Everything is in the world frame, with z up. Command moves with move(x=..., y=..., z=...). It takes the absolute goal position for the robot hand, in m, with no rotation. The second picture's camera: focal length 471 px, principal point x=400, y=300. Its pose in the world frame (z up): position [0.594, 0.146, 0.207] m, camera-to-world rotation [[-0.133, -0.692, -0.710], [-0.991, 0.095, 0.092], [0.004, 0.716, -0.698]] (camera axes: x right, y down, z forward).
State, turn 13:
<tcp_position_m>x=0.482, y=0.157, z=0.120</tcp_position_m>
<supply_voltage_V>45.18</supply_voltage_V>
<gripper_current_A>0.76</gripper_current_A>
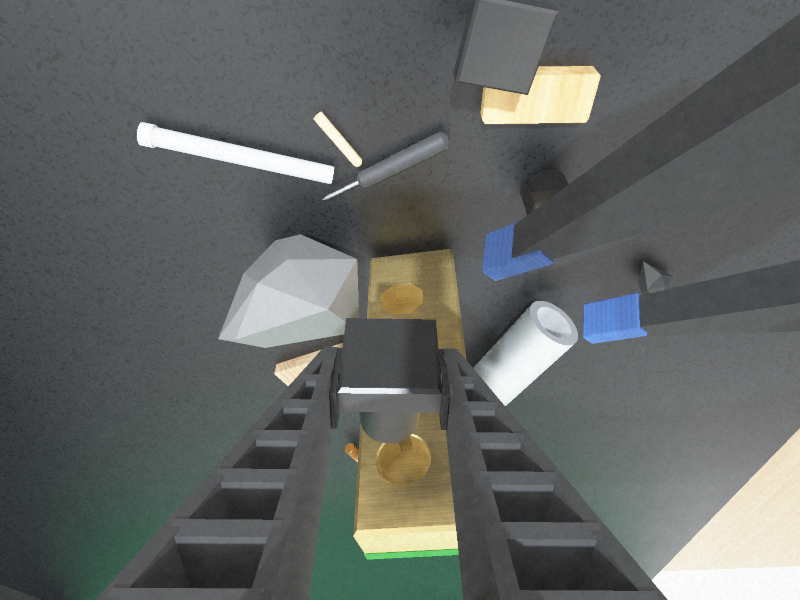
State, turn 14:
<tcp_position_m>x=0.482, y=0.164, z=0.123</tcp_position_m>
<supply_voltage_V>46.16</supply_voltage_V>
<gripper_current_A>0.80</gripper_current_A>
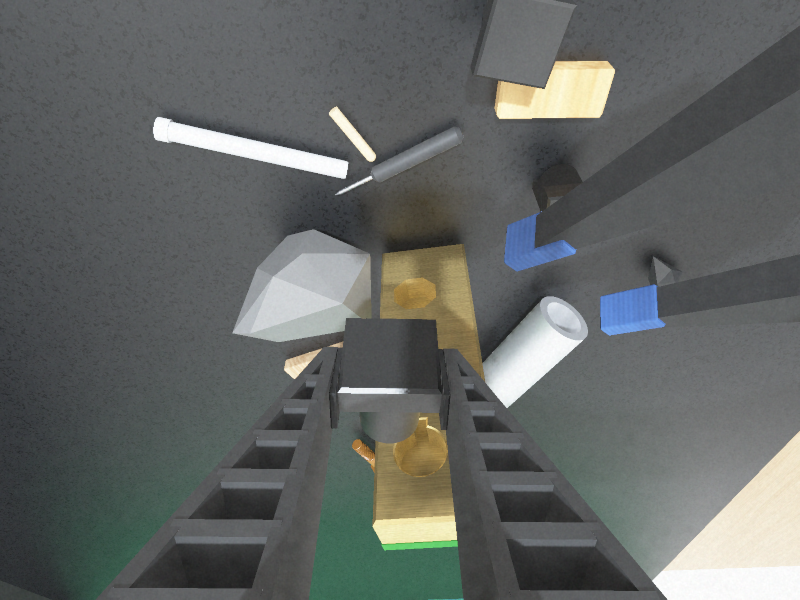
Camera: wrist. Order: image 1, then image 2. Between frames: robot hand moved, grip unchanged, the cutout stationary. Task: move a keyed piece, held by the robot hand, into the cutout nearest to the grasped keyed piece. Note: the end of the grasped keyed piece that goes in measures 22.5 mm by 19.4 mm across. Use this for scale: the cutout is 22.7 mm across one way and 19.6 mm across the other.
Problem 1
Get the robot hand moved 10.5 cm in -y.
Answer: move(x=0.482, y=0.059, z=0.123)
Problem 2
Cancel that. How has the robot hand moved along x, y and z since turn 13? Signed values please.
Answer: x=0.000, y=0.007, z=0.003
